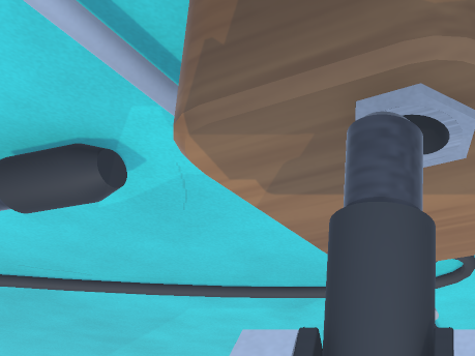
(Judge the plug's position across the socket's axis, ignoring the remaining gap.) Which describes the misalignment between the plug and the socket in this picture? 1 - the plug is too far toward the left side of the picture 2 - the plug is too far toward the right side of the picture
1

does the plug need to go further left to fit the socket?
no

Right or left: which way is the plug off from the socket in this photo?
It's off to the left.

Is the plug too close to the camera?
Yes.
